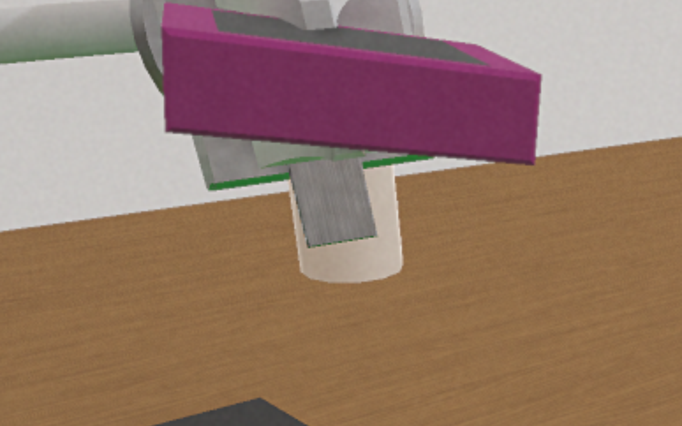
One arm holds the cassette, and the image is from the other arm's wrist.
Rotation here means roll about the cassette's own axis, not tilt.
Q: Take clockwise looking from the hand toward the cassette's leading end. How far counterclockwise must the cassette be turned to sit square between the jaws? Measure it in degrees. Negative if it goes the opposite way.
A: -13
